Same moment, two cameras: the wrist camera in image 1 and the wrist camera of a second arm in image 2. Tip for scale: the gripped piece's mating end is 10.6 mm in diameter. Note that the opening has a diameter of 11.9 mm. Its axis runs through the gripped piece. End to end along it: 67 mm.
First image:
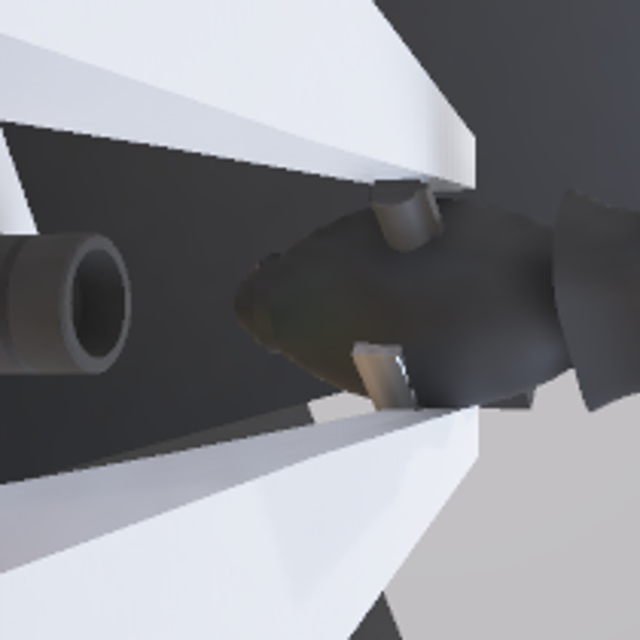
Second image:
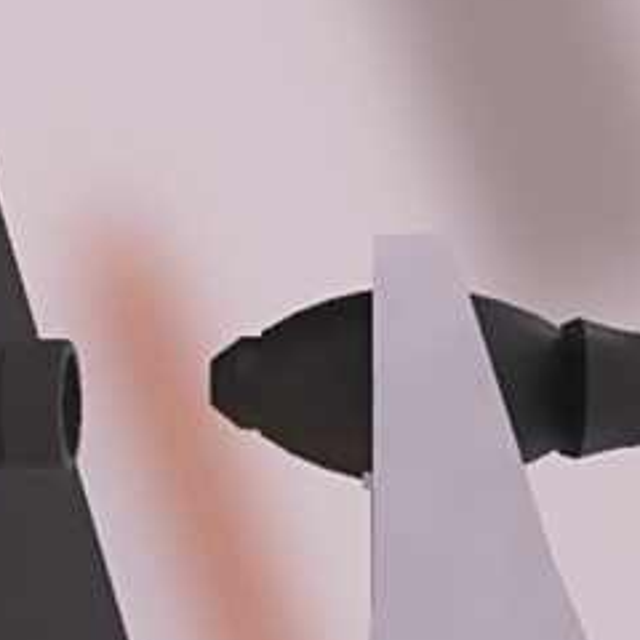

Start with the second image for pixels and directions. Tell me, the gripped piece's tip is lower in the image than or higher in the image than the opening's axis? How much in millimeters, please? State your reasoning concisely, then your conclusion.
Tip at (211, 382), opening at (71, 405)
Gap along the axis ≈ 15.4 mm
Pushed straight in, it lands at (76, 383)
Its miss has a component of 22.0 px up in the image
Scale that way ≈ 8.71 px/mm
Offset = 22.0 / 8.71 = 2.5 mm
So: higher, 2.5 mm

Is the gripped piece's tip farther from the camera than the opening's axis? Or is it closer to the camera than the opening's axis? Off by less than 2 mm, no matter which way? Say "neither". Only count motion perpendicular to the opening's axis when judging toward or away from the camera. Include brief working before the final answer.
The second image: tip at (211, 382), opening at (71, 405)
The first image: tip at (245, 303), opening at (99, 303)
Let g be the gap along the axis, d the offset away from the second image's camera, and s the offset downward in the second image
s ≈ -2.5 mm
In the second image it looks 15.7 mm out along the axis: 0.98 g + 0.18 d = 15.7
In the first image it looks 0.1 mm across the axis (down is positive): 0.66 d + 0.75 s = 0.1
Solving: g = 15.5 mm, d = 3.0 mm
So: farther
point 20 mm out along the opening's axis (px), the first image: (271, 301)
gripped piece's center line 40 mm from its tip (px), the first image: (613, 303)
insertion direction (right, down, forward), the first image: [-0.95, 0.01, 0.30]
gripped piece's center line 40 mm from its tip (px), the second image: (601, 389)
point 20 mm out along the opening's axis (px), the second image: (251, 404)
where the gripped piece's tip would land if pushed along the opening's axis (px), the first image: (116, 304)
